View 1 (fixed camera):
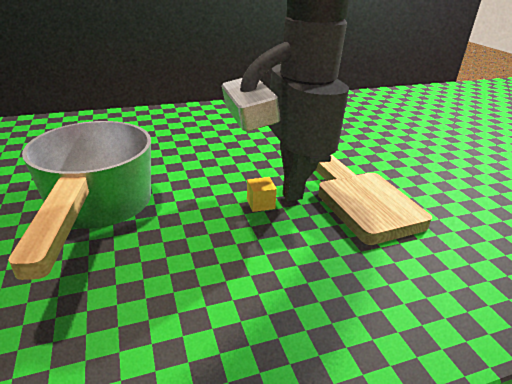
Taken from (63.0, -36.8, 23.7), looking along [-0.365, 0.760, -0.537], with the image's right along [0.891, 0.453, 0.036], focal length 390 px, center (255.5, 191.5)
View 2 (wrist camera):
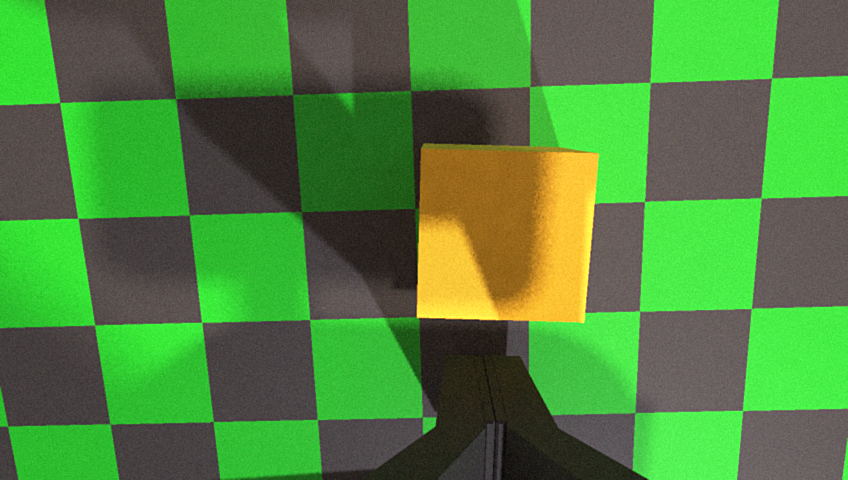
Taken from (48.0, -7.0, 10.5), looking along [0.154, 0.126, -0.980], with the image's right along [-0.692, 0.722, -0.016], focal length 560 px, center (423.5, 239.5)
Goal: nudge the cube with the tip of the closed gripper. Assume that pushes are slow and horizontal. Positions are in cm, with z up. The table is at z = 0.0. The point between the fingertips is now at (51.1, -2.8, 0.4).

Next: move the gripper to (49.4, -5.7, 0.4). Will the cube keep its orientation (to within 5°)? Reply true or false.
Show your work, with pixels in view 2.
The push goes from (481, 399) to (431, 236).
In view 2, it goes mostly up.
The center of mass is at (495, 223). Projected to the push's height, it's at (490, 215).
The push's line passes left of the center of mass.
Pushing up, left of the center of mass, turns it clockwise.
Answer: false
